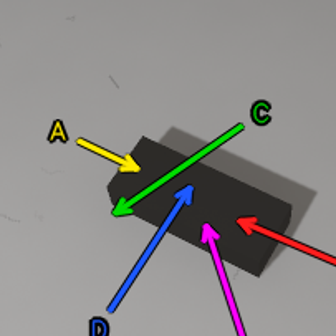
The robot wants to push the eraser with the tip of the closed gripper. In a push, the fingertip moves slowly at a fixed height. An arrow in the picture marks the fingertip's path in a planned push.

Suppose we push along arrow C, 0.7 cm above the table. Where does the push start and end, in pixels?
From [241, 126] to [115, 212]

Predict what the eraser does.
It slides, and turns counterclockwise by about 45° (seen from above).
